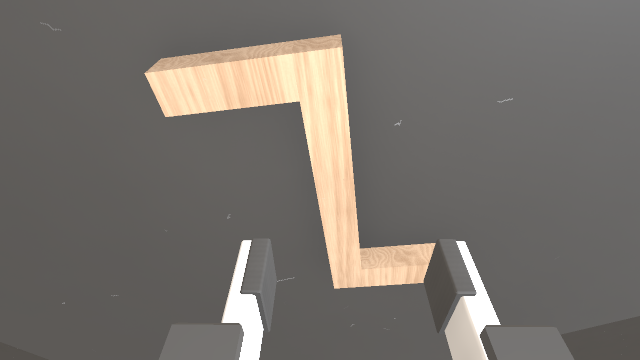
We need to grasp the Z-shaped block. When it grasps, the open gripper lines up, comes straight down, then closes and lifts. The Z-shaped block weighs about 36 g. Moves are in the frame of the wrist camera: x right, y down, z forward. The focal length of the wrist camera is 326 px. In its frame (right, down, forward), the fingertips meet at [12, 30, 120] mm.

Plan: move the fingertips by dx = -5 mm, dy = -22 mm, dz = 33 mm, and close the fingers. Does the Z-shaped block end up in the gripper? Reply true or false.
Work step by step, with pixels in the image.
Open fingertips: [274, 195] and [395, 195]
Their height above the table: 9 mm
Way in: clear.
The fingers overlap it by 5 mm from their tips.
Width at the pads: 19 mm
Once gripped, the pads press on it head-on.
Weight: about 36 g
Center of mass: [336, 192], 0 mm horizontally from the middle of where it's gripped
The pads can hold that.
Answer: true
